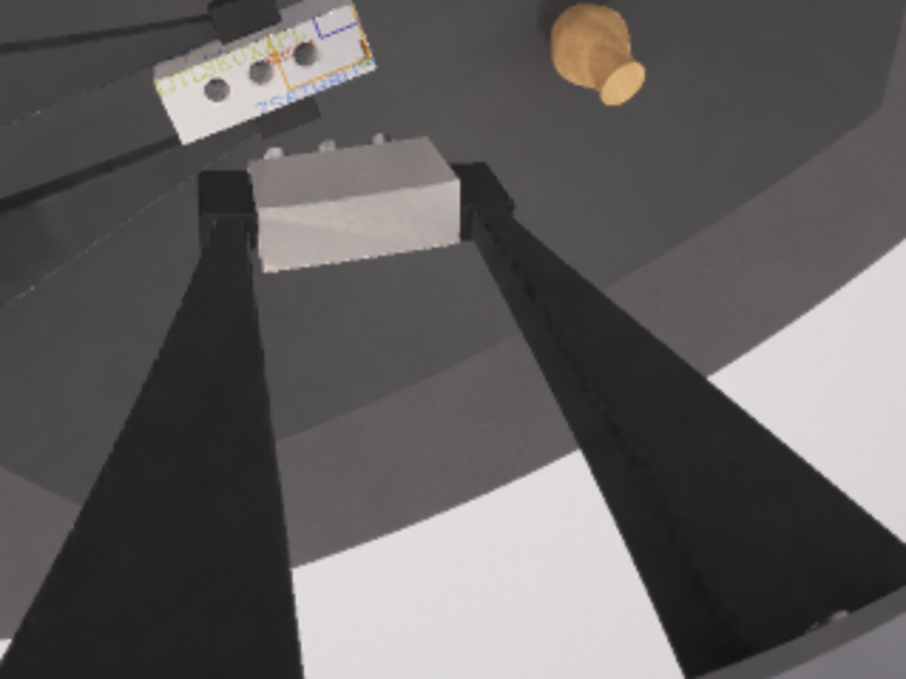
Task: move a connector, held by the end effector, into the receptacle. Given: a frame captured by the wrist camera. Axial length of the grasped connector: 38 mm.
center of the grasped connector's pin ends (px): (328, 150)
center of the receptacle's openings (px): (261, 73)
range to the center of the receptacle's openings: 20.1 cm
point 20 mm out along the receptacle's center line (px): (269, 104)
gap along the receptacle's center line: 28 mm
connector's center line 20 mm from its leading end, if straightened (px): (344, 194)
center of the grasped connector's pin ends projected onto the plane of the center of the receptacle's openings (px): (310, 101)
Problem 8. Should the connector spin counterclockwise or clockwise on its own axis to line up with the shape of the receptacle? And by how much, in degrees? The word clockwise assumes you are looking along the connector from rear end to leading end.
counterclockwise, 16 deg
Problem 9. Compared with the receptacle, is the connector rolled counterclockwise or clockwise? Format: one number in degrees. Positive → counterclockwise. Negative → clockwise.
-16
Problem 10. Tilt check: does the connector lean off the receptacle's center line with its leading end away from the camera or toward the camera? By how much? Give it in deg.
away, 4 deg
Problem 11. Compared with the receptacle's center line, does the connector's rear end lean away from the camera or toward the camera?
toward
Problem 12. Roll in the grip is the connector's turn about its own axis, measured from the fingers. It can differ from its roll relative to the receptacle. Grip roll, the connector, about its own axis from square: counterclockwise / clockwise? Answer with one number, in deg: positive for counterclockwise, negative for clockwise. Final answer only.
7
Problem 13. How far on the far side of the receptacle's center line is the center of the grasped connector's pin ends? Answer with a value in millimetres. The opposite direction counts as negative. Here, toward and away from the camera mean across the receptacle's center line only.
11
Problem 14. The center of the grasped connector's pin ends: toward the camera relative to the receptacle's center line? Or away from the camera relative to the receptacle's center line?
away
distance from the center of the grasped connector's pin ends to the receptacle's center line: 15 mm
